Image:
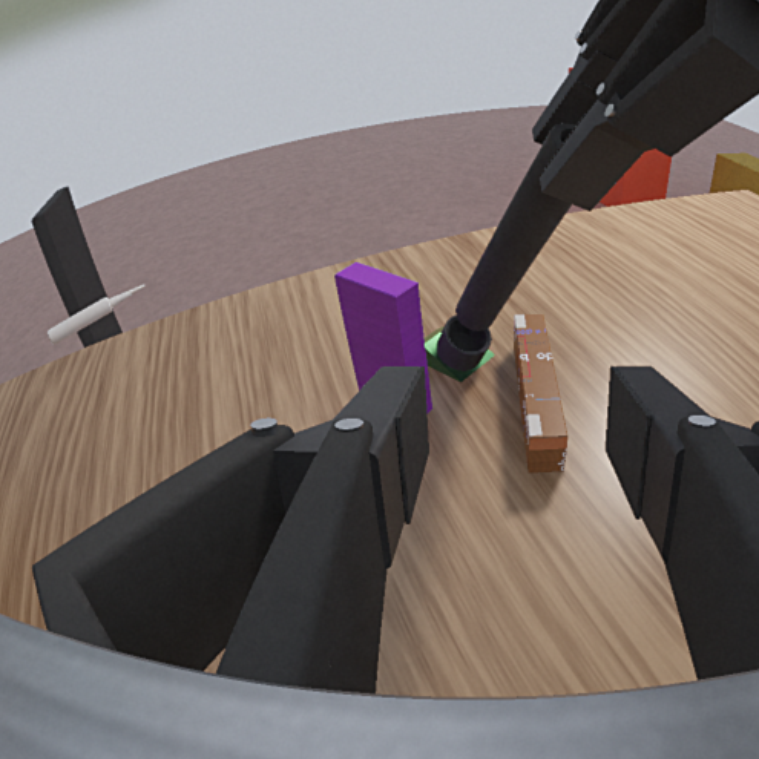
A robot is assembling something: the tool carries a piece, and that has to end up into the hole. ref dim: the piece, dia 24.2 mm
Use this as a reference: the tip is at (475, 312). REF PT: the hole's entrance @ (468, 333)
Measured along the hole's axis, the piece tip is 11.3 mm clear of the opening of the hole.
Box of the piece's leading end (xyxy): [455, 295, 494, 330]
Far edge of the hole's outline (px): (475, 320)
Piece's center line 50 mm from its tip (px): (503, 264)
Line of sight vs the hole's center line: 41°
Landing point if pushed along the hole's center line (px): (469, 324)

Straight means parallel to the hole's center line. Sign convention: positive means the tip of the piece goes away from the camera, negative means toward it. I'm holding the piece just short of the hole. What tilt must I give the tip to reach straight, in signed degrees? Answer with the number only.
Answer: -8

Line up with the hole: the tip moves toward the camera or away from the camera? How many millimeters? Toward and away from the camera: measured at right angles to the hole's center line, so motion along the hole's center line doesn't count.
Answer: Toward, 7 mm
